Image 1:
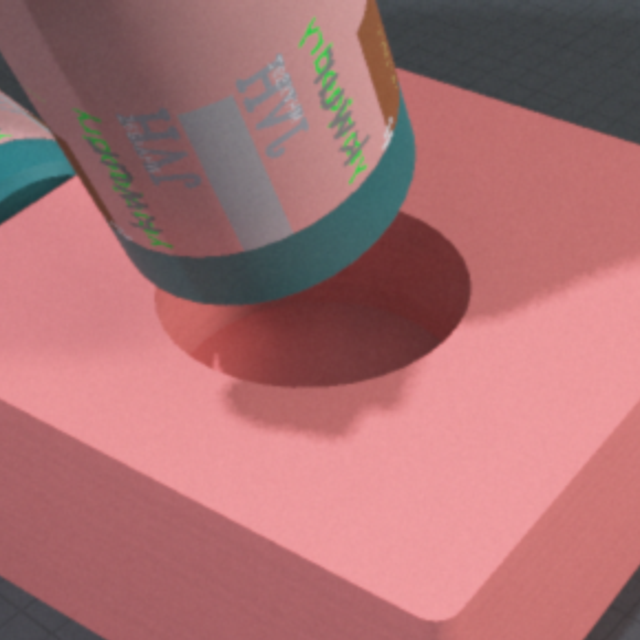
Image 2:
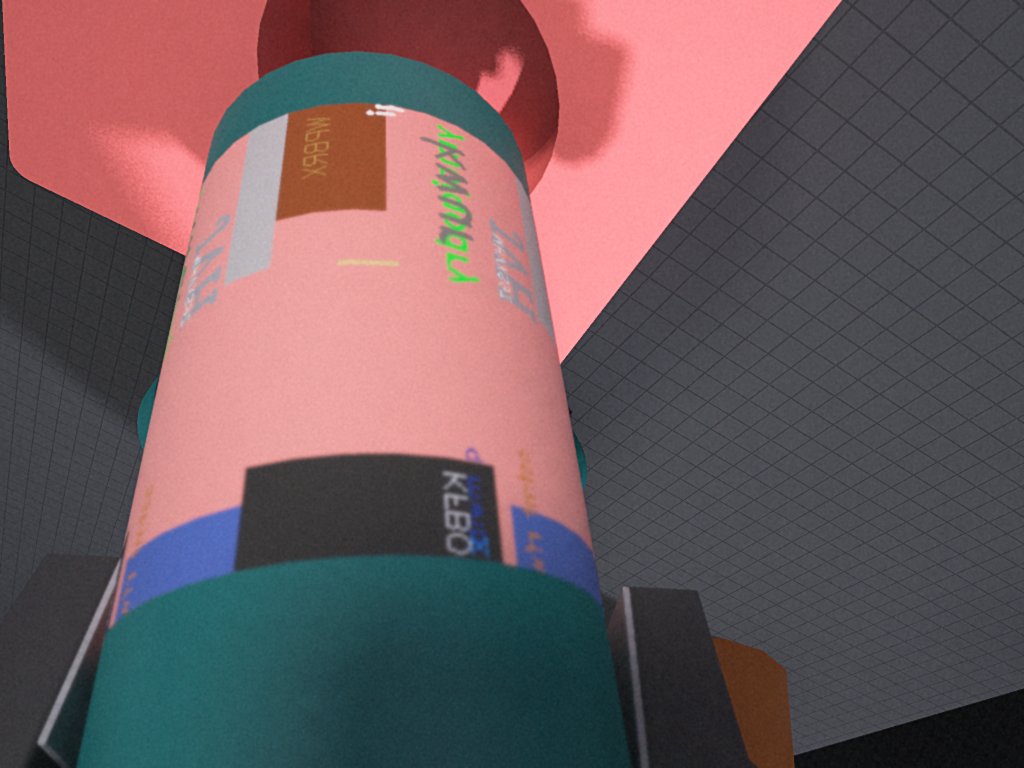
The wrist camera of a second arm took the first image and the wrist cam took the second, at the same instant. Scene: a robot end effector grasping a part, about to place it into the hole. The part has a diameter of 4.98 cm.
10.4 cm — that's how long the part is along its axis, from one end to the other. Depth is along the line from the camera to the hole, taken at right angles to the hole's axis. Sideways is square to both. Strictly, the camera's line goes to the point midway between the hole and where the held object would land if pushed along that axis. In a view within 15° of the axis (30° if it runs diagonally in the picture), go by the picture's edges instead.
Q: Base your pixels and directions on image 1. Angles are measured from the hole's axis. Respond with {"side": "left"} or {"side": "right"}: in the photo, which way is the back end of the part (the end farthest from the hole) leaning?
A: {"side": "left"}

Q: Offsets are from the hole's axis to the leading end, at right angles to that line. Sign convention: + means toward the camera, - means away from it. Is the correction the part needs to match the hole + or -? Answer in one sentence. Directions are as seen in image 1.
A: The correction is +.

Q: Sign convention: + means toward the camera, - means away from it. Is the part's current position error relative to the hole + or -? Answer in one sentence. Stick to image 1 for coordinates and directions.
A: The error is -.

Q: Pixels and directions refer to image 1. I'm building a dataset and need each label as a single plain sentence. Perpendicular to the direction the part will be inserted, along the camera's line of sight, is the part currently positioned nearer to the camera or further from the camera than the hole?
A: It is positioned further from the camera.

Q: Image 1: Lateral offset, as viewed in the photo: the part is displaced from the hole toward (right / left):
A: Left

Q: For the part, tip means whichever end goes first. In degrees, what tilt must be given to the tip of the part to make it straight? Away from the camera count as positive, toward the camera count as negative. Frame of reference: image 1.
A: -14.1°

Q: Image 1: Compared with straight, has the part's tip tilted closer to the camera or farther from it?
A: Farther from the camera.

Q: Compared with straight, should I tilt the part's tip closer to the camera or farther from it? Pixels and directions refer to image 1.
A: Closer to the camera.
